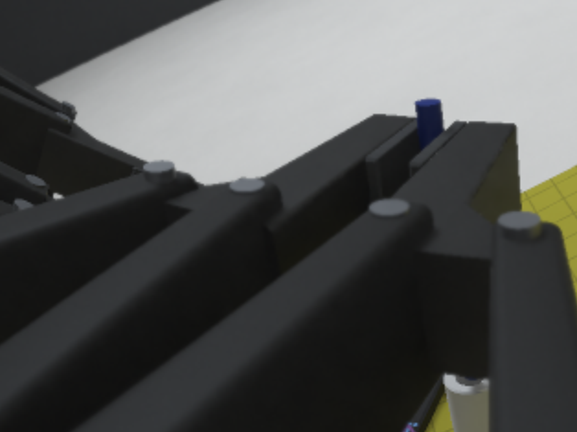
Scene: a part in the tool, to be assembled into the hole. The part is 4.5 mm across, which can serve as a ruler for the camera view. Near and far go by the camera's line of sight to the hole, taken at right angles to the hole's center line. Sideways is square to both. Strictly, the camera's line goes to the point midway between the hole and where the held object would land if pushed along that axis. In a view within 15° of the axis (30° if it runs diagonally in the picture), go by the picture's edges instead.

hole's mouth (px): (469, 377)
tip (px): (473, 378)
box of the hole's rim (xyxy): [455, 368, 483, 385]
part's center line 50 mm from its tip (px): (432, 141)
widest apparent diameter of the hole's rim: 28 px
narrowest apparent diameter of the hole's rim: 17 px
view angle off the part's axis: 53°
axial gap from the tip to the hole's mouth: 1.9 mm
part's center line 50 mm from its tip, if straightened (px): (444, 141)
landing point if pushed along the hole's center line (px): (474, 385)

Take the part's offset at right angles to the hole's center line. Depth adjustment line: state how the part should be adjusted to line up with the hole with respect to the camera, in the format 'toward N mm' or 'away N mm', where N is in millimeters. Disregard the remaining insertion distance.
away 3.0 mm

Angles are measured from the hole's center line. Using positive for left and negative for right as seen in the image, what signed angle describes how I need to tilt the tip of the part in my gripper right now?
2°

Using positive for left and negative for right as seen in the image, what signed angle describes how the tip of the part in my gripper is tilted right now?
-2°
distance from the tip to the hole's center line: 3.1 mm
